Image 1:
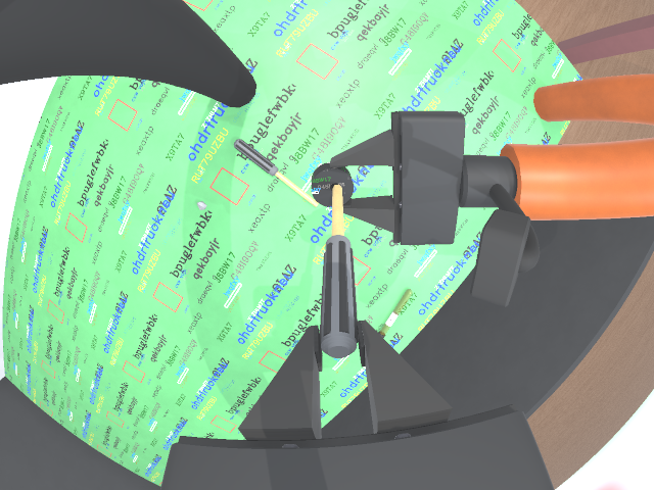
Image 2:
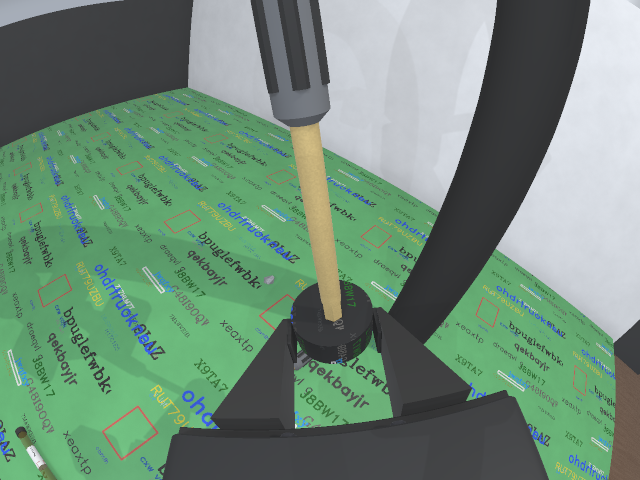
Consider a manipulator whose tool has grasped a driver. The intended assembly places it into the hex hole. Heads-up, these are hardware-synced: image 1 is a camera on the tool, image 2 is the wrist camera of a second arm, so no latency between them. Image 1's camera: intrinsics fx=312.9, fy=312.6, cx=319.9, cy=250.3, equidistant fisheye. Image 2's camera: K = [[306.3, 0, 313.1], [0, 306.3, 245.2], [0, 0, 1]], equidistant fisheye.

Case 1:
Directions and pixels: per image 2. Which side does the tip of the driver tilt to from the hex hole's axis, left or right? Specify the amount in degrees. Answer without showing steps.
0°
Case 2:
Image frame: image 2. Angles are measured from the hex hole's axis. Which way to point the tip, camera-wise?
Away from the camera.
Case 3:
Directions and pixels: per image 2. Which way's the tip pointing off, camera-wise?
Toward the camera.
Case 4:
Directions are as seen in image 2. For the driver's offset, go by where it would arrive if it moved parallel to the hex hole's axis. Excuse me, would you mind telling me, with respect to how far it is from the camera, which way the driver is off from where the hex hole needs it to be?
Too near the camera
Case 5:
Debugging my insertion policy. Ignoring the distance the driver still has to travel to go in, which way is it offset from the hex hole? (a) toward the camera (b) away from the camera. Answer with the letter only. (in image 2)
a
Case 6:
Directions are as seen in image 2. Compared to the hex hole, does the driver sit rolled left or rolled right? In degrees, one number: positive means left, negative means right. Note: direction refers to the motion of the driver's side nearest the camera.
0
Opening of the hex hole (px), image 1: [334, 187]
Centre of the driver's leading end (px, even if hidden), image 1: [337, 188]
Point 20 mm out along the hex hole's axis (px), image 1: [336, 198]
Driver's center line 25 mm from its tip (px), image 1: [337, 202]
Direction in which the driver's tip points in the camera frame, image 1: [0.04, -0.59, 0.81]
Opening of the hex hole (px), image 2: [333, 314]
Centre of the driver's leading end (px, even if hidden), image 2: [333, 315]
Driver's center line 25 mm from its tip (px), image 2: [326, 271]
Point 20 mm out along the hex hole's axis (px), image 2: [328, 283]
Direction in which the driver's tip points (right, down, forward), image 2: [0.14, 0.78, 0.61]
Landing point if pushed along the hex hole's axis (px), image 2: [333, 317]
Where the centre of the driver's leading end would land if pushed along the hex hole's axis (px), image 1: [337, 187]
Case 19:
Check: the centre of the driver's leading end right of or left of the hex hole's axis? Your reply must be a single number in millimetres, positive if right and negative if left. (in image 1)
1.9
